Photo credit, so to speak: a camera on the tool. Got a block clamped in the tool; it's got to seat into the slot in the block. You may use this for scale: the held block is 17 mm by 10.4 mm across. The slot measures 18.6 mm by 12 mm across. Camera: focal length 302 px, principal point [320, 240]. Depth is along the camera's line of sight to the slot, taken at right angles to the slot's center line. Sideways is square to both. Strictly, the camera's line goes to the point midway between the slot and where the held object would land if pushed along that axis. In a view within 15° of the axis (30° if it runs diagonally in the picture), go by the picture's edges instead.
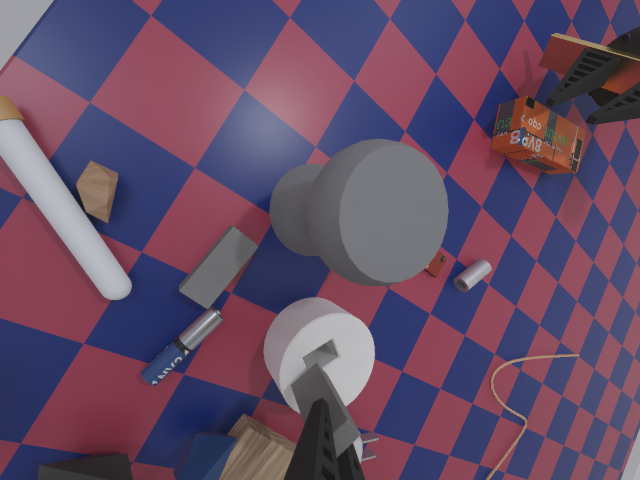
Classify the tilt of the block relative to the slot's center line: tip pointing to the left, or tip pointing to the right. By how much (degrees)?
8° right

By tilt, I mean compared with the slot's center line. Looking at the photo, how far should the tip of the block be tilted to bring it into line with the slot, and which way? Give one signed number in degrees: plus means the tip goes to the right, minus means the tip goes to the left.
-8°

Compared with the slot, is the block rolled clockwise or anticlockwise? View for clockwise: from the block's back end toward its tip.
anticlockwise

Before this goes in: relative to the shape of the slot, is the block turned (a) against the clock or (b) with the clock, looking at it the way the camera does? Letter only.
a

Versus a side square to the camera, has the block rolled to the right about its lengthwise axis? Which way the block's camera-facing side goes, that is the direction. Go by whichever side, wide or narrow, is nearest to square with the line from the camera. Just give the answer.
no

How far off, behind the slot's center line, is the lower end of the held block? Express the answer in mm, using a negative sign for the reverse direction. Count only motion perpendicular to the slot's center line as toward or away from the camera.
+1.6

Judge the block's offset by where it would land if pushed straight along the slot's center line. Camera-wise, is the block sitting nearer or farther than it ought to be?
farther
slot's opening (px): [321, 357]
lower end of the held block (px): [309, 379]
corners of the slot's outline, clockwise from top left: [302, 358], [332, 339], [339, 357], [310, 376]
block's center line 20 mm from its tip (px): [321, 406]
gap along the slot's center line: 3.2 mm
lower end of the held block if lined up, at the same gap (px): [324, 360]
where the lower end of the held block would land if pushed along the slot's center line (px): [306, 376]
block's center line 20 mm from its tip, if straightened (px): [326, 402]
